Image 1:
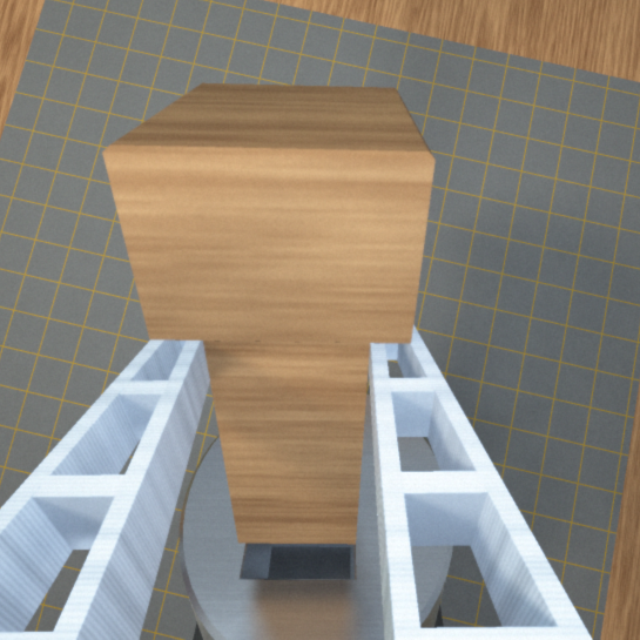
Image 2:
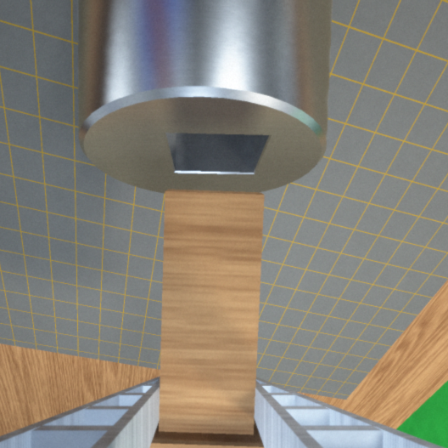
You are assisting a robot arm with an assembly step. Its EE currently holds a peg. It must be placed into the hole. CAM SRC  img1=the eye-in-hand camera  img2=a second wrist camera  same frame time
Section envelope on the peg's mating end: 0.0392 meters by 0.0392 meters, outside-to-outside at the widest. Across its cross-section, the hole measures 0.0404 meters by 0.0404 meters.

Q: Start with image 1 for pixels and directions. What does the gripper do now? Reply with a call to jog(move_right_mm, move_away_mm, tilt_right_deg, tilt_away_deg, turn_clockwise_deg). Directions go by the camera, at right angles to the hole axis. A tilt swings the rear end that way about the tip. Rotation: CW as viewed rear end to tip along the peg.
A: jog(-0.5, 0.1, -1, 0, 0)

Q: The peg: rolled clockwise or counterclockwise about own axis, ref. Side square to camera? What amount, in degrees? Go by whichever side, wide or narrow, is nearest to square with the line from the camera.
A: Clockwise, 7°
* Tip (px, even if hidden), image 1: [302, 485]
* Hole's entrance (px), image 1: [302, 516]
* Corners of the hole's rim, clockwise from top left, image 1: [260, 466], [352, 466], [354, 578], [241, 577]
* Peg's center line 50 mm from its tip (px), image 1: [298, 394]
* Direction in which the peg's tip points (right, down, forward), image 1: [-0.02, 0.88, 0.47]
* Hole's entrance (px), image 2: [215, 156]
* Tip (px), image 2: [213, 203]
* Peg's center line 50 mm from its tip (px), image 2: [209, 312]
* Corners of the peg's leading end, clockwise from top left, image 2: [168, 189], [260, 192], [248, 214], [177, 211]
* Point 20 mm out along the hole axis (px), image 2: [214, 201]
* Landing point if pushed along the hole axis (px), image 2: [214, 156]
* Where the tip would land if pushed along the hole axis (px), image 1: [304, 516]

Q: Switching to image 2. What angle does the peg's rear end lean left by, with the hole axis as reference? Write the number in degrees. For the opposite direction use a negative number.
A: 1

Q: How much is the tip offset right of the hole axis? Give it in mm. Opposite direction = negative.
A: -0.5
